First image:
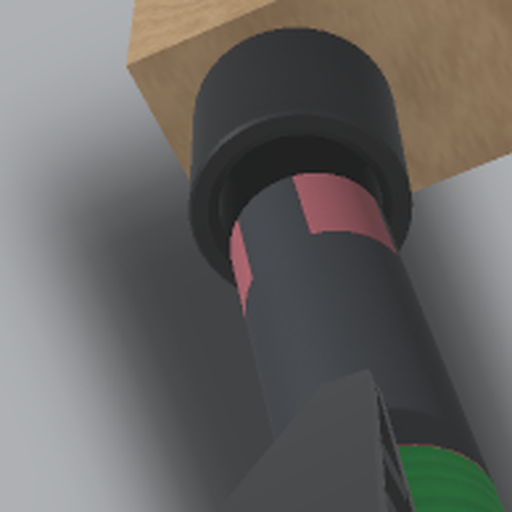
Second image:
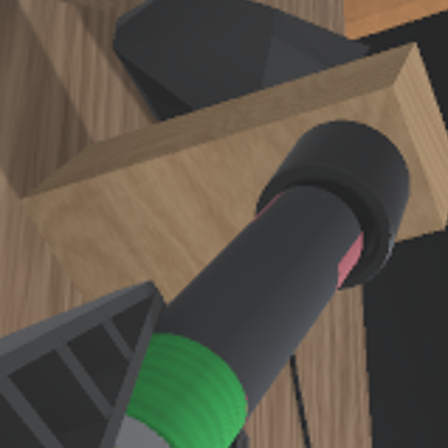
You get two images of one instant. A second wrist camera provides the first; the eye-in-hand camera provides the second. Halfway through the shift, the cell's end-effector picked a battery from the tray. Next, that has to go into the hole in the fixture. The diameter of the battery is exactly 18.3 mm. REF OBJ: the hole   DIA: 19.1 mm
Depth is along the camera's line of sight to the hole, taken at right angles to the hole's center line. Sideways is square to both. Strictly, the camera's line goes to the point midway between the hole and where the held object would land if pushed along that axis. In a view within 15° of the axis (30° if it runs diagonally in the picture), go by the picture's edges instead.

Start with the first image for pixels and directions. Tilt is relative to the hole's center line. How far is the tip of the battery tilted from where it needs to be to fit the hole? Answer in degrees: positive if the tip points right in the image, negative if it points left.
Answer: -7°
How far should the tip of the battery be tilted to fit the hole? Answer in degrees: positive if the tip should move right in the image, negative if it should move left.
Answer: +7°
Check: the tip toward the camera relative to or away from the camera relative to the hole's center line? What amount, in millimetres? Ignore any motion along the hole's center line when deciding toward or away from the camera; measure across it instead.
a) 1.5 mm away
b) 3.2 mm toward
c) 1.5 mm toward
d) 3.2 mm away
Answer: a
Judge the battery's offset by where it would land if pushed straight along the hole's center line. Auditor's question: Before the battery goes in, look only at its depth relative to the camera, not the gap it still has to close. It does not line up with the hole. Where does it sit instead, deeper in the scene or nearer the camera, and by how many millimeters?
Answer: Deeper in the scene, 1.5 mm
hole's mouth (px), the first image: [301, 213]
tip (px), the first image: [308, 241]
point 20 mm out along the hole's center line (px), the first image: [307, 306]
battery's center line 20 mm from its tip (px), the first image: [339, 338]
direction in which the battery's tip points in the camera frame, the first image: [-0.17, -0.59, 0.79]
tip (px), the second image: [314, 232]
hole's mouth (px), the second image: [323, 230]
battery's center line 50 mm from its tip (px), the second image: [181, 392]
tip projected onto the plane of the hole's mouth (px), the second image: [319, 222]
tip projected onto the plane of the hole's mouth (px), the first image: [307, 224]
